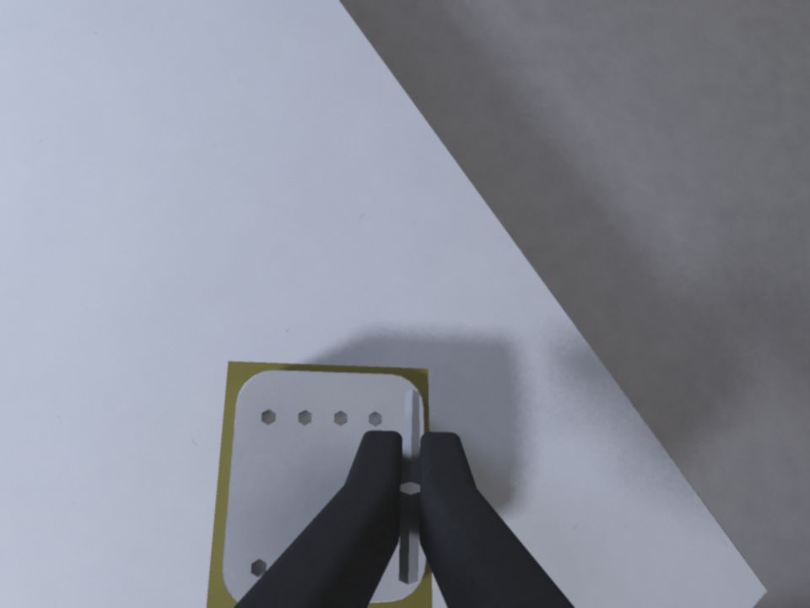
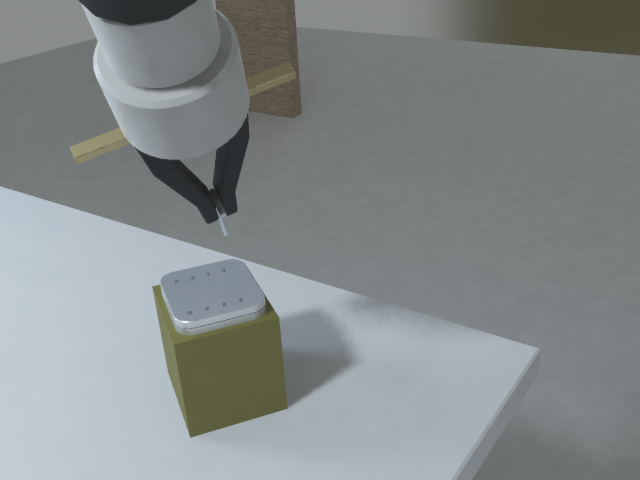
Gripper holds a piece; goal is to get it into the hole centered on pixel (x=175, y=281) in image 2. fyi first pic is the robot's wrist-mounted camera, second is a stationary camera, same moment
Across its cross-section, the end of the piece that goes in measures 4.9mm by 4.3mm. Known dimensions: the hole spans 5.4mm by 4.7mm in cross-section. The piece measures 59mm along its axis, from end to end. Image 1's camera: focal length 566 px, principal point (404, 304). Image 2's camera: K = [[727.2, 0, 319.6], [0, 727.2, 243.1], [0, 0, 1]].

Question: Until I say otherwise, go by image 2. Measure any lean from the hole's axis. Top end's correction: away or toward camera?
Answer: away
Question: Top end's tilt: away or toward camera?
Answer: toward
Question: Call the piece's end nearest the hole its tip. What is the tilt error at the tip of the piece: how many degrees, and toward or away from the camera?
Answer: 33° away from the camera
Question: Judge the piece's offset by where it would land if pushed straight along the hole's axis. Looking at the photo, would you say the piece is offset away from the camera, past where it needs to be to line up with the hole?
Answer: Yes
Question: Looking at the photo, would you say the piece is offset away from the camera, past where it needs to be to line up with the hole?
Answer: Yes
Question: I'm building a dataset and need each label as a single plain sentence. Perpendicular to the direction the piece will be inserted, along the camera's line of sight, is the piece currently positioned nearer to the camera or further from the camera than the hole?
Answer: It is positioned further from the camera.
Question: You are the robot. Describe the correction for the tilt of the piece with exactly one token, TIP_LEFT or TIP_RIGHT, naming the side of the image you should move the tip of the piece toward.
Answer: TIP_LEFT
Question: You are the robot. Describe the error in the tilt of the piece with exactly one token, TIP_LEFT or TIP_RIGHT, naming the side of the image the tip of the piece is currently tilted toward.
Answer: TIP_RIGHT
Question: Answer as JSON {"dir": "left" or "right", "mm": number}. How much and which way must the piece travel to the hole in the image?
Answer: {"dir": "left", "mm": 42.2}
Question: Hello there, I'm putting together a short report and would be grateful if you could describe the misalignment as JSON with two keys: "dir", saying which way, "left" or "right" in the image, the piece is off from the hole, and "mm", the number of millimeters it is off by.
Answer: {"dir": "right", "mm": 42.2}
